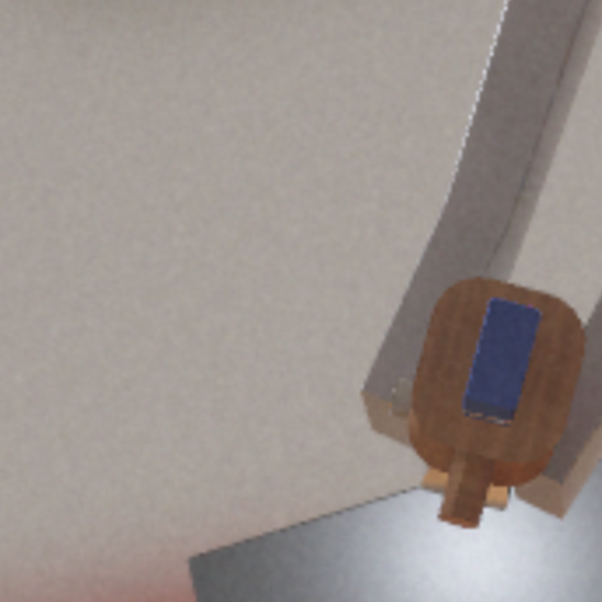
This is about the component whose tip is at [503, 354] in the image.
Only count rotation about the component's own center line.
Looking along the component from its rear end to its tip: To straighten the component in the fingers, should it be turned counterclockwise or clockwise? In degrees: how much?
13 degrees counterclockwise
